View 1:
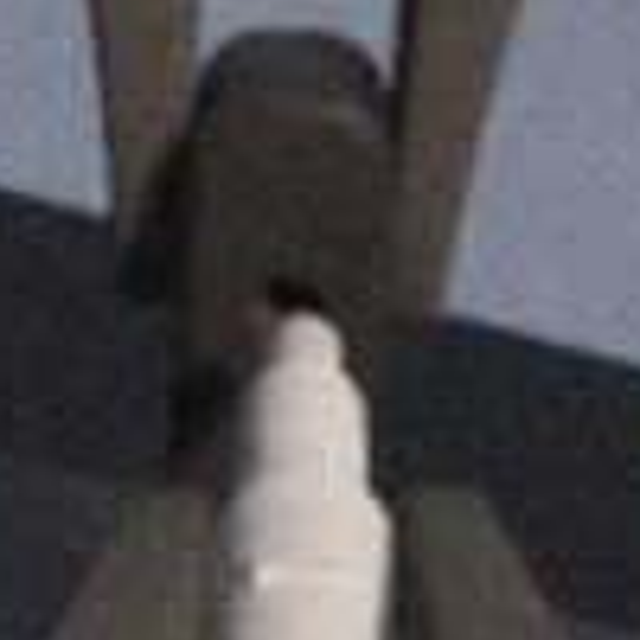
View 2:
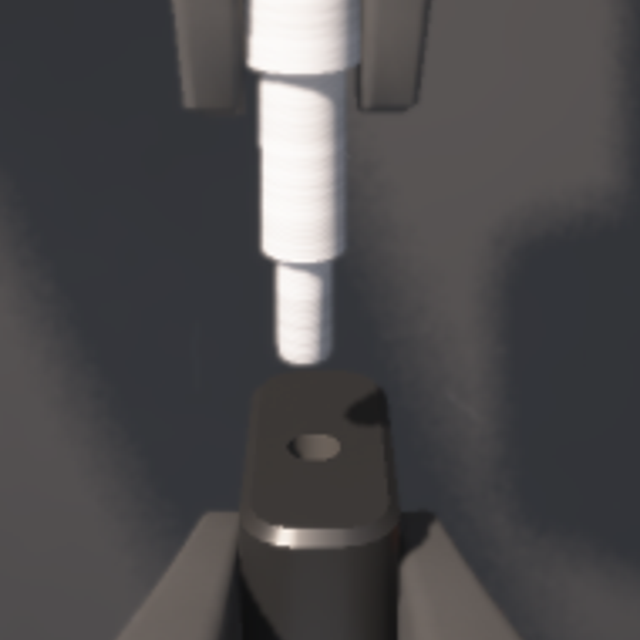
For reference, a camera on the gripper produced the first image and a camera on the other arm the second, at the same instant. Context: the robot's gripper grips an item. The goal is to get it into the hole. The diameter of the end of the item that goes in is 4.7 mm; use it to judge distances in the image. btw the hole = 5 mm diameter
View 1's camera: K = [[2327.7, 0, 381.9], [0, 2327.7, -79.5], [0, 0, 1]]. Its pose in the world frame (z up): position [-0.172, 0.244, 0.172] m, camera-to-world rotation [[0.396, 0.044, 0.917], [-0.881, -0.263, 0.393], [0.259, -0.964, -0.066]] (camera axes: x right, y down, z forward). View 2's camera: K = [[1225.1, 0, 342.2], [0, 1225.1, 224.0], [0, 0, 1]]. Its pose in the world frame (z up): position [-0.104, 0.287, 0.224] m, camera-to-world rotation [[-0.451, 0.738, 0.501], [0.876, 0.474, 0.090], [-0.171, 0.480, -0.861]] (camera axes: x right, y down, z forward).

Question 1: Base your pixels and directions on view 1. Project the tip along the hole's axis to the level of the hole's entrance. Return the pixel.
(301,281)
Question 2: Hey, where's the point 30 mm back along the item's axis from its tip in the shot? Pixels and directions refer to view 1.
(302,584)
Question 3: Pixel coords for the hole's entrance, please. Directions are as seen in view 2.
(313,446)
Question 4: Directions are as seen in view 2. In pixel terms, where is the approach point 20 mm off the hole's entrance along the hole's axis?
(313,247)
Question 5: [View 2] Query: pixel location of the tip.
(305,351)
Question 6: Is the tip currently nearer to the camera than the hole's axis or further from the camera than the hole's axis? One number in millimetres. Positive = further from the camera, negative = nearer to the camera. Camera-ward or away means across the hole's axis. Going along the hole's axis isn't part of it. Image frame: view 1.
-2.1
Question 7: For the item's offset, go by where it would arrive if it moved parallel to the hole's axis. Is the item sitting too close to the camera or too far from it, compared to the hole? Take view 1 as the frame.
Too close
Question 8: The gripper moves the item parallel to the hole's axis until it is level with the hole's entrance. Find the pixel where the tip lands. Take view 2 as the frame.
(305,458)
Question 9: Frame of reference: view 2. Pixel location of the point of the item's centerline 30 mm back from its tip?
(302,20)
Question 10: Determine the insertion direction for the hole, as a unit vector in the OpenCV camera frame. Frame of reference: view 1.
[-0.03, -0.25, 0.97]
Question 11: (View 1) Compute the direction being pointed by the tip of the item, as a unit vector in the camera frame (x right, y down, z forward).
[-0.04, -0.21, 0.98]
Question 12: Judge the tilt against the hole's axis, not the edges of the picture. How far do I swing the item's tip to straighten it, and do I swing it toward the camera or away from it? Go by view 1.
3°, toward the camera
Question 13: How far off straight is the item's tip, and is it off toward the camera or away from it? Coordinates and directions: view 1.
3°, away from the camera
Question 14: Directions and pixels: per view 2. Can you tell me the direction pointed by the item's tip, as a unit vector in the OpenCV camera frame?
[0.00, 0.93, 0.37]
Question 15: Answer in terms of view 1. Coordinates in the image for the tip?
(300,351)
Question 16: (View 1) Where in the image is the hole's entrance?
(288,310)
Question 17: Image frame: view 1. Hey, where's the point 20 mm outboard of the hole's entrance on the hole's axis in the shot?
(285,451)
